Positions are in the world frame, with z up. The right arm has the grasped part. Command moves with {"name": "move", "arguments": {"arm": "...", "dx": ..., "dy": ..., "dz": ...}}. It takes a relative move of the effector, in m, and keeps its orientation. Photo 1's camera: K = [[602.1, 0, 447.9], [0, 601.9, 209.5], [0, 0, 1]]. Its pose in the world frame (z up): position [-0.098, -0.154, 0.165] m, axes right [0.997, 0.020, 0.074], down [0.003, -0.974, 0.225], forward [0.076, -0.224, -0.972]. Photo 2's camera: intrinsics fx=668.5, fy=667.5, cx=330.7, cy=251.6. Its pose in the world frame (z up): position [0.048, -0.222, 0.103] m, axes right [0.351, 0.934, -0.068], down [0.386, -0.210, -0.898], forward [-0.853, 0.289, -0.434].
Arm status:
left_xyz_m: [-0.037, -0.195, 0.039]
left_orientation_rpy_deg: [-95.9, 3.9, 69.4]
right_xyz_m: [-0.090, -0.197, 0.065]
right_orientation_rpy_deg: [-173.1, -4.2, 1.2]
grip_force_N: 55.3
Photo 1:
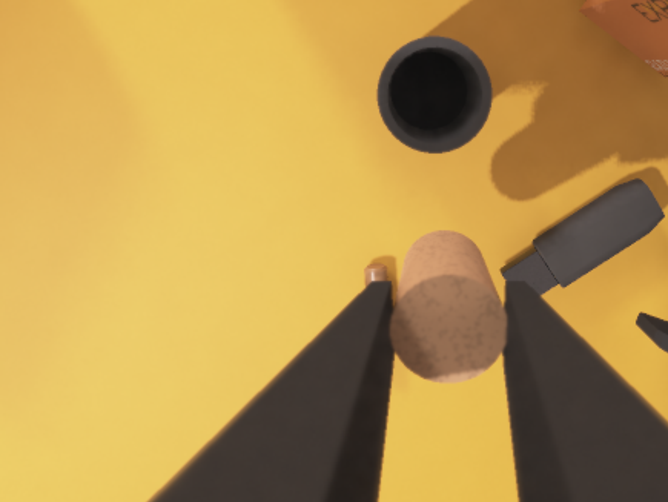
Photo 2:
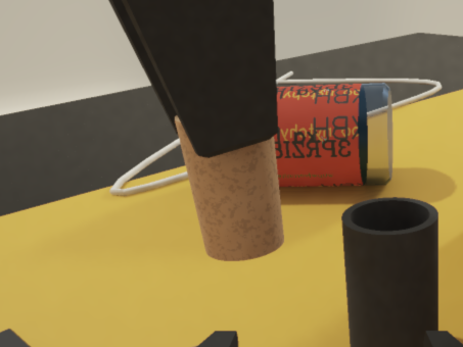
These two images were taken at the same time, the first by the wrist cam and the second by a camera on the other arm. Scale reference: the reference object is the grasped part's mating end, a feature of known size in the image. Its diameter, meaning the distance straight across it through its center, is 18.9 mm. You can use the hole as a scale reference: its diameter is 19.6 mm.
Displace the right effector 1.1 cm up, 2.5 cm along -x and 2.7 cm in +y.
{"name": "move", "arguments": {"arm": "right", "dx": -0.025, "dy": 0.027, "dz": 0.011}}
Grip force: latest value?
55.3 N
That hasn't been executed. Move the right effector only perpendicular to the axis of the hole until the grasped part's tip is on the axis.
{"name": "move", "arguments": {"arm": "right", "dx": -0.002, "dy": 0.037, "dz": 0.000}}
